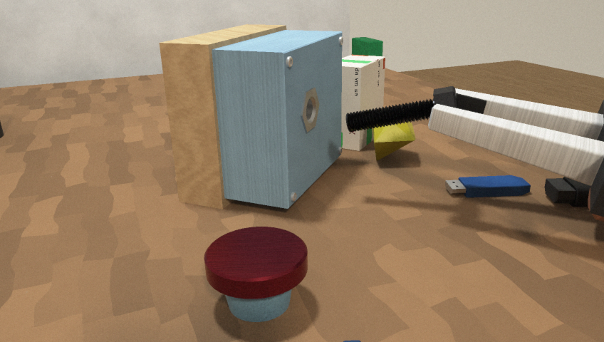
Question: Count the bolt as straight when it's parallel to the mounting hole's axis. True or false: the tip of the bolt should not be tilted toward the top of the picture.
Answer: False
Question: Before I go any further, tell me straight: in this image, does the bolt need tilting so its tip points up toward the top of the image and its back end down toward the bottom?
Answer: Yes
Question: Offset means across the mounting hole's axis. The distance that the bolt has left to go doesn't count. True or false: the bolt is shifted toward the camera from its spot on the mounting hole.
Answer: False
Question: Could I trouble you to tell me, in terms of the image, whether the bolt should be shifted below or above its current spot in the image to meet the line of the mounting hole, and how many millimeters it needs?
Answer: Above, 5.6 mm
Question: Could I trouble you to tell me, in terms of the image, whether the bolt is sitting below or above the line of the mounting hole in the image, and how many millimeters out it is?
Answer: Below, 5.6 mm
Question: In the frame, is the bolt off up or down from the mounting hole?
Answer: down
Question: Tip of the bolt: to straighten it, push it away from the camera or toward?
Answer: Away
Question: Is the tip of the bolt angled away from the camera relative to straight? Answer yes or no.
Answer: no
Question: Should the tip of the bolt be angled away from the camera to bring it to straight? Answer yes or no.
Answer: yes
